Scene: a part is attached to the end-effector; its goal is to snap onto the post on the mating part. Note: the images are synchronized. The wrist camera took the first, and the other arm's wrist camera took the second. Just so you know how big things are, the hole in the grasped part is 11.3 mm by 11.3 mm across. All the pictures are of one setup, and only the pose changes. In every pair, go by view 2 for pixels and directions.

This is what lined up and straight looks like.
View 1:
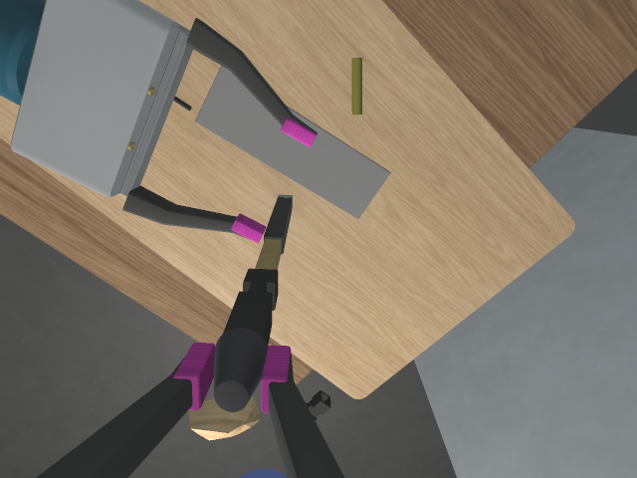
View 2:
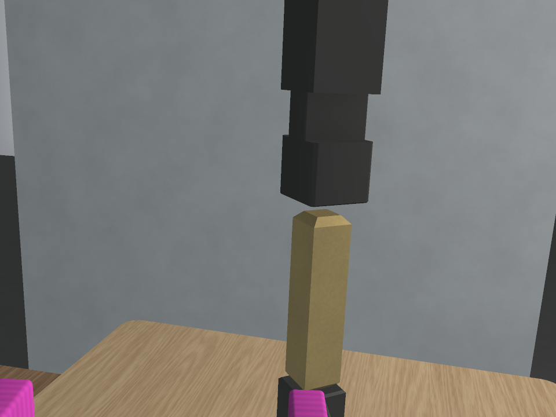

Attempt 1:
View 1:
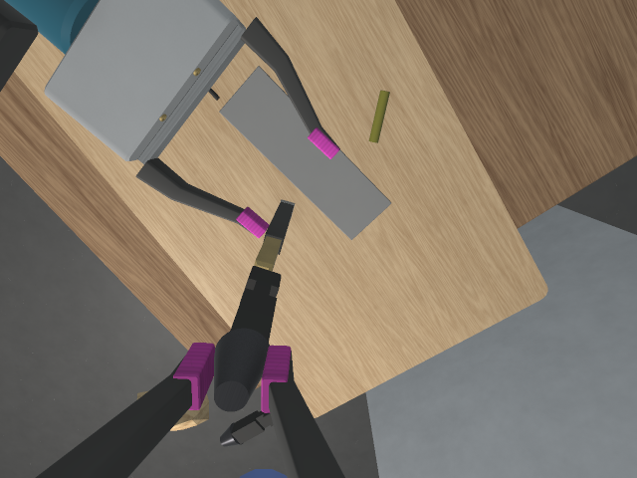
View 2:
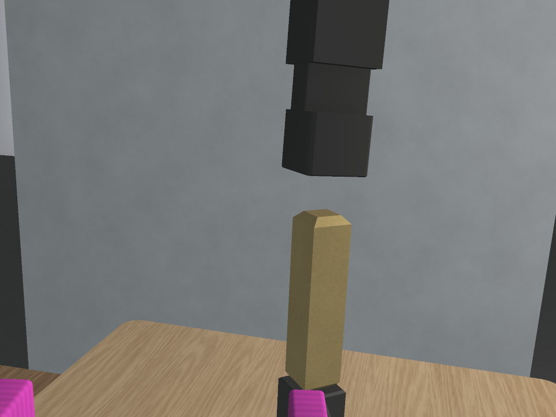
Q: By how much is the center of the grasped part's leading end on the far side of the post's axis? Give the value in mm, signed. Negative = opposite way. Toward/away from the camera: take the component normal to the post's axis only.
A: 2.7
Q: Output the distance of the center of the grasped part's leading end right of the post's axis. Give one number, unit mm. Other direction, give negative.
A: -0.4
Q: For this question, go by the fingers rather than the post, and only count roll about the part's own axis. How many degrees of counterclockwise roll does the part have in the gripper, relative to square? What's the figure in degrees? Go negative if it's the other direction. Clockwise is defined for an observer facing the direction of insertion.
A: -17.7
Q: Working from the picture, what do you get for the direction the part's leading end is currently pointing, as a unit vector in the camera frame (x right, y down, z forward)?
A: [-0.07, 0.98, 0.18]

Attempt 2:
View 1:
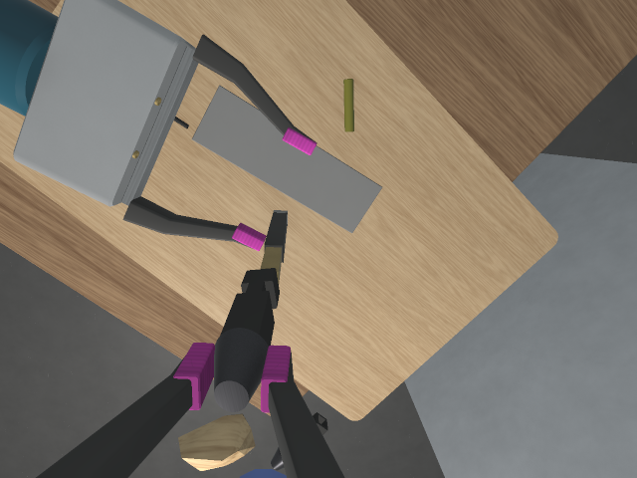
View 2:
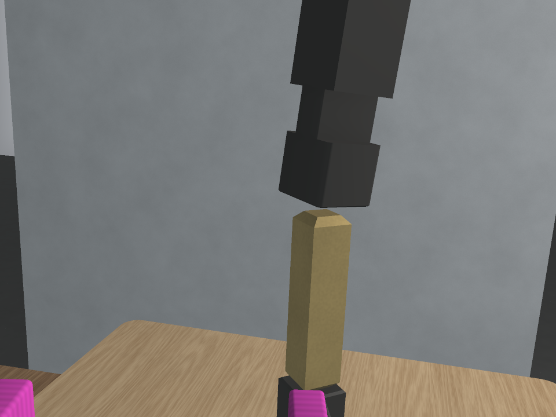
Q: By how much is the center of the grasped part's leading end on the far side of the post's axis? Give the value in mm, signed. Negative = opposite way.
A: -3.2
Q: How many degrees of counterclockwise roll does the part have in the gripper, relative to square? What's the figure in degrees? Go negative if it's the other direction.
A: 8.7
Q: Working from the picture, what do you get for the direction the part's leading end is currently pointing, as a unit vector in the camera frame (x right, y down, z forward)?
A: [-0.14, 0.96, 0.23]

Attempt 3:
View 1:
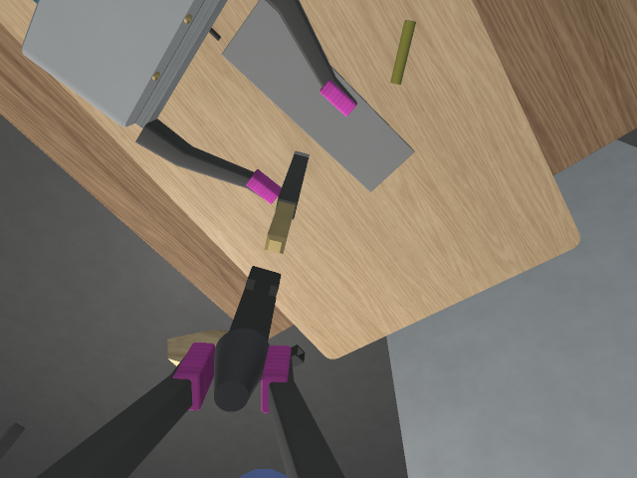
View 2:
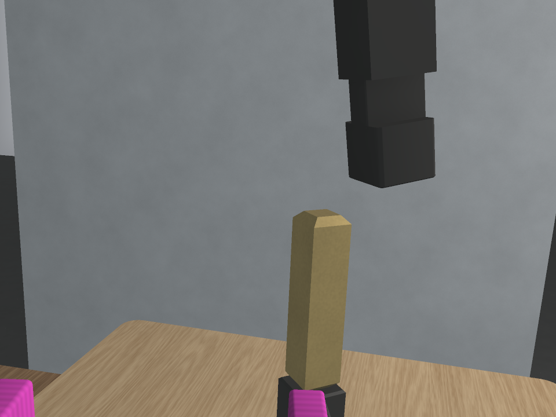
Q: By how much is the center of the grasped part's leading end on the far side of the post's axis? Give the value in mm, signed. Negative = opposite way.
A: 9.6
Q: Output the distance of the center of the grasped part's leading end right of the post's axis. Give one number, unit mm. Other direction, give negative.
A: 16.5
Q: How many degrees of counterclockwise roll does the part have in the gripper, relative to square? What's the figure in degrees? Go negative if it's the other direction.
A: -15.4
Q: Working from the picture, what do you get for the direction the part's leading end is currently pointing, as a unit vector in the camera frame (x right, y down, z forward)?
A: [0.10, 0.96, 0.28]

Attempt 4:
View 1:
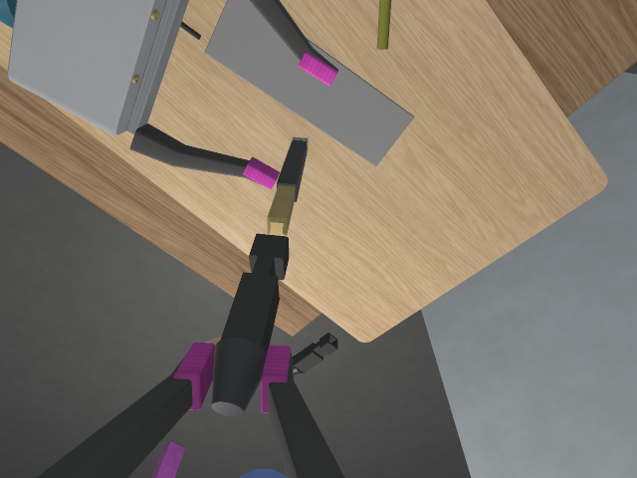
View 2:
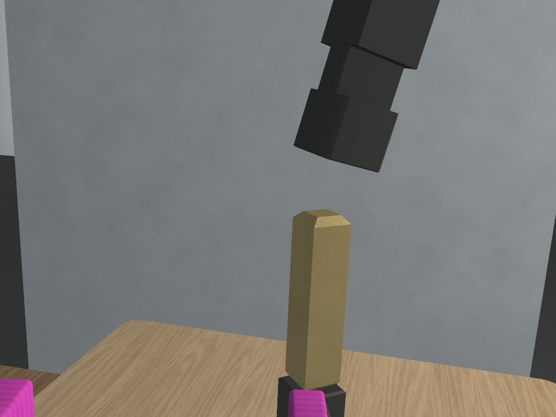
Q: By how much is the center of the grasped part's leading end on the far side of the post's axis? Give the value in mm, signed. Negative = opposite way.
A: 1.6
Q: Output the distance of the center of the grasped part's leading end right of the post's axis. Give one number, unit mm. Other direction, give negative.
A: 2.4
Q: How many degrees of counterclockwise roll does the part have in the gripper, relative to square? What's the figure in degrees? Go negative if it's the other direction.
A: 1.2
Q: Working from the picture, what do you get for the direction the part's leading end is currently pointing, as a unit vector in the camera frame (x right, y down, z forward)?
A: [-0.29, 0.94, 0.16]
